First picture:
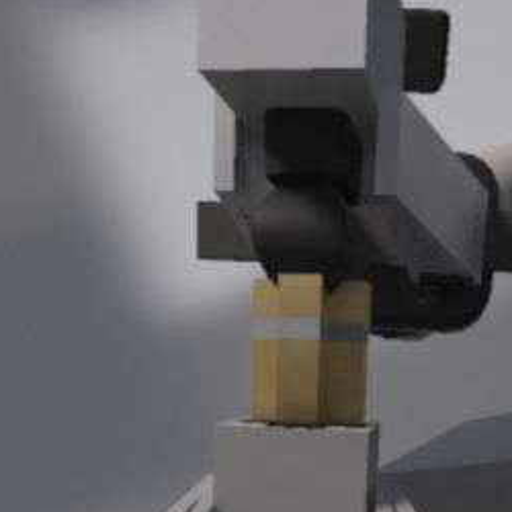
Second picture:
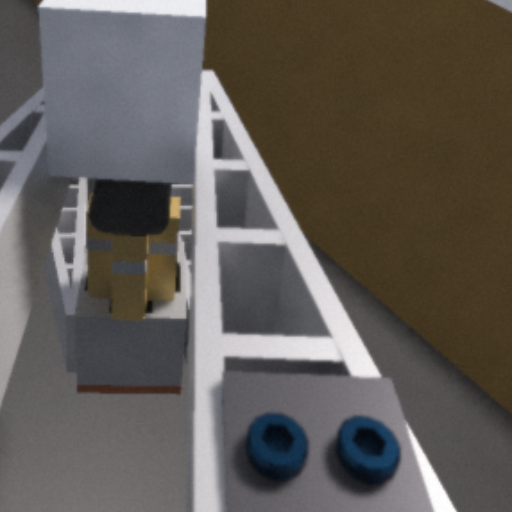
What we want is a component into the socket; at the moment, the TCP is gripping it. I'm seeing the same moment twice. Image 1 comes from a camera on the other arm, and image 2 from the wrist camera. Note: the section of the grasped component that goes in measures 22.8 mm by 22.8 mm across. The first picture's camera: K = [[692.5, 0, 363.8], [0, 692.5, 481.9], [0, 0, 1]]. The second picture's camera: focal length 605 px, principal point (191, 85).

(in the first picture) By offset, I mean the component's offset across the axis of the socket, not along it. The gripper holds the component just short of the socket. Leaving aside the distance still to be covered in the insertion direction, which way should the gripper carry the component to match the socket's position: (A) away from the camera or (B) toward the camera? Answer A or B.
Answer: B
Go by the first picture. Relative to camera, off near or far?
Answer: Far
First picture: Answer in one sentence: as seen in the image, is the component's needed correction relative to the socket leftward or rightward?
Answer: Its needed correction is leftward.
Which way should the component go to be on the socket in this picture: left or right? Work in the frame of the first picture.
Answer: left
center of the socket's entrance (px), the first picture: (304, 423)
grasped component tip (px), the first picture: (308, 421)
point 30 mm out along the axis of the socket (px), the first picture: (309, 270)
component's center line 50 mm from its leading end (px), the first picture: (316, 169)
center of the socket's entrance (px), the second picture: (133, 276)
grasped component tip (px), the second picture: (132, 288)
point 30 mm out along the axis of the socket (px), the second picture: (135, 188)
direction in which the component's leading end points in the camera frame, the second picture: [-0.06, 0.89, 0.45]
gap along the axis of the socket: 0.1 mm
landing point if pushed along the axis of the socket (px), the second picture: (132, 288)
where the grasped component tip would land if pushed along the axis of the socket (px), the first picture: (308, 421)
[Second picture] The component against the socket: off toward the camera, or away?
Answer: toward the camera
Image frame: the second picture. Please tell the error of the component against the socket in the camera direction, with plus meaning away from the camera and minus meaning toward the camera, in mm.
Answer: -4.6 mm
